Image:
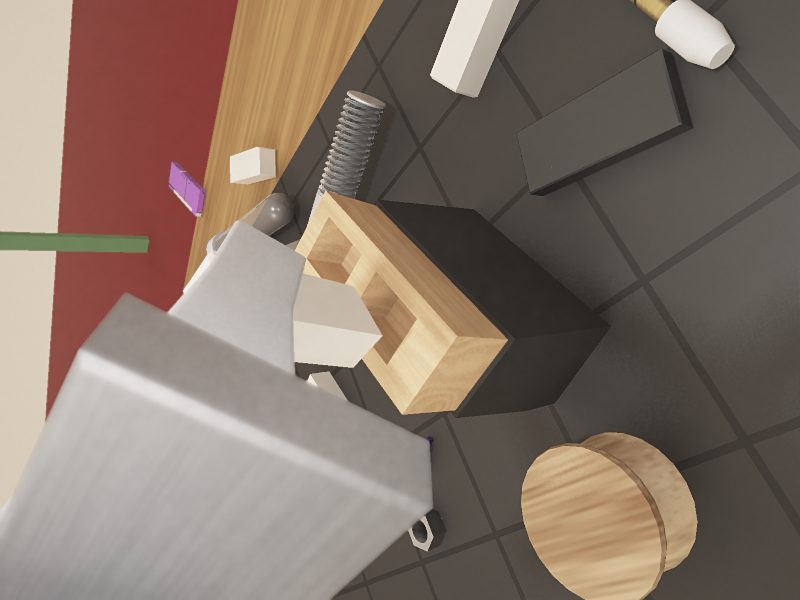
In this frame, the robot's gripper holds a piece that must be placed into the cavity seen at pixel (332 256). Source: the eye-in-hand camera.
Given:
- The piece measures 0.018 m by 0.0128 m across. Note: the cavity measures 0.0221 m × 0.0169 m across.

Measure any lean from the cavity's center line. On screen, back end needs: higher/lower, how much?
Lower, 4°

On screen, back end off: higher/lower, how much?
Higher, 4°

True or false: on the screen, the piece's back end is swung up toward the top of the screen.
True

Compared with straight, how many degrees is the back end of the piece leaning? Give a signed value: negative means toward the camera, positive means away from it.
-2°

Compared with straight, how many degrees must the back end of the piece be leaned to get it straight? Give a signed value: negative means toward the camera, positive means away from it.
+2°

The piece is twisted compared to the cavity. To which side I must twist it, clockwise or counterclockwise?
Counterclockwise

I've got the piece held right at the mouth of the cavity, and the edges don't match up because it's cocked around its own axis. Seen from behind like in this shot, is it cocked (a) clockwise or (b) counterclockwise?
a

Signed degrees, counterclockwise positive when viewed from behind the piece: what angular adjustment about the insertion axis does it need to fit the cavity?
+8

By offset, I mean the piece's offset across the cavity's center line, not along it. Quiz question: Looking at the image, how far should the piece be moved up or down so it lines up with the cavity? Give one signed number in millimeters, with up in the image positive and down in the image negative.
+19 mm

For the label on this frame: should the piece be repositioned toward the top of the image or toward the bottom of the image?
Top

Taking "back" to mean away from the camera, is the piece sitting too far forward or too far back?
too far forward

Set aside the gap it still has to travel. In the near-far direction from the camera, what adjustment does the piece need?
Move it farther from the camera.
